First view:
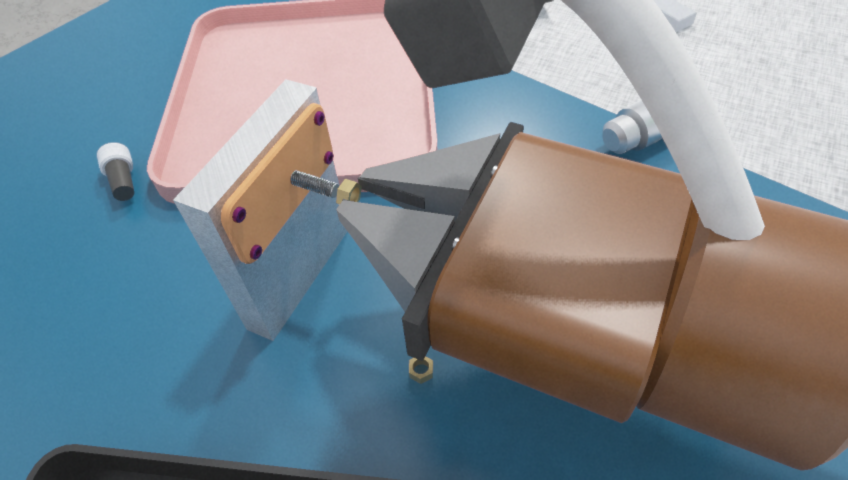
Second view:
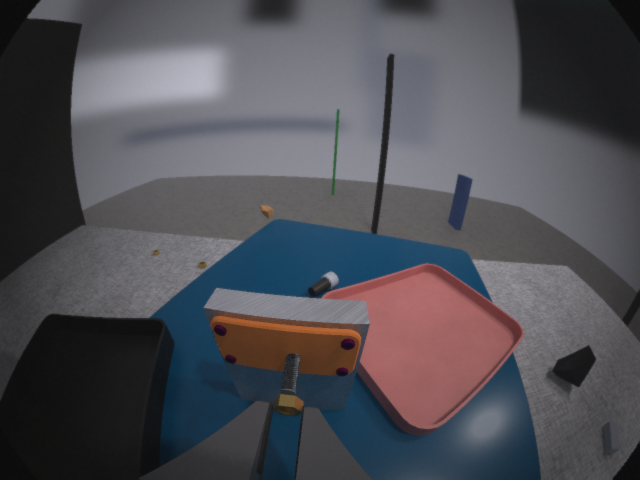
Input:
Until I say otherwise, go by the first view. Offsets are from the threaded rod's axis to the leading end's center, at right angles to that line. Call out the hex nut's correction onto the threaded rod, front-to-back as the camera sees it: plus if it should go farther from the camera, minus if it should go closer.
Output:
-1 mm
